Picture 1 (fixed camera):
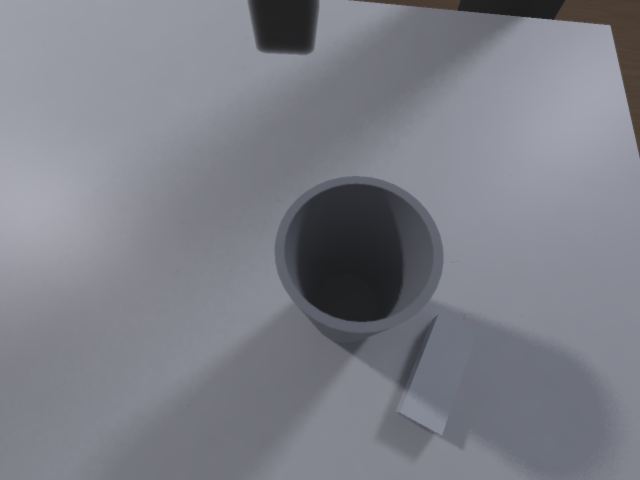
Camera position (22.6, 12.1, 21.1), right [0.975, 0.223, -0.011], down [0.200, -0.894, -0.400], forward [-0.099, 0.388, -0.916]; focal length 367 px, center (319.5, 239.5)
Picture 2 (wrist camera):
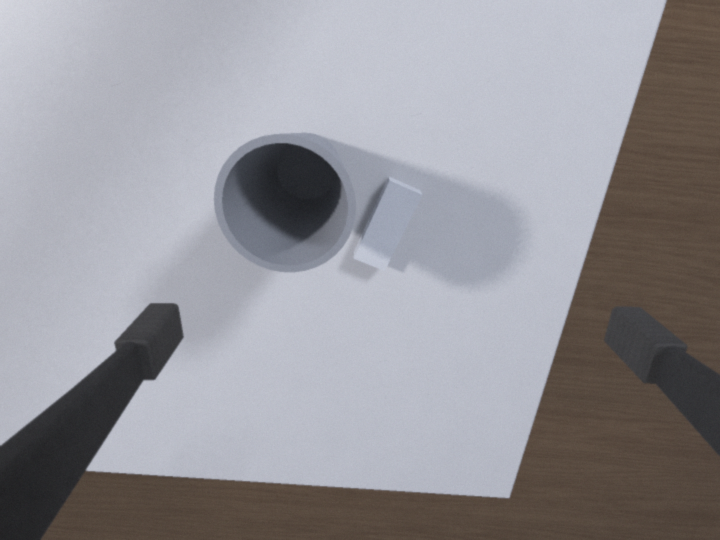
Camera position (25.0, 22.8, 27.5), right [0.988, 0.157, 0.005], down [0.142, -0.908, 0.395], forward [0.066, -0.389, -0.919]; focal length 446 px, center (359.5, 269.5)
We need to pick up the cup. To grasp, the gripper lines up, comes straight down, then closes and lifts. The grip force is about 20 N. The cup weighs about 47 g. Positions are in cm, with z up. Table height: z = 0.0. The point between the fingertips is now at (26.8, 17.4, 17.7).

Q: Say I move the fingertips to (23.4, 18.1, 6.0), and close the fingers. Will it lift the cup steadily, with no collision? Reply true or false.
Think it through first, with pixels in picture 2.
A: Open fingertips: (198, 176) and (420, 179)
Their height above the table: 6.0 cm
Way in: clear.
The fingers overlap it by 2.9 cm from their tips.
Width at the pads: 5.7 cm
Once gripped, the pads press on it head-on.
Weight: about 47 g
Center of mass: (298, 184), 0.7 cm horizontally from the middle of where it's gripped
The pads can hold that.
Answer: true
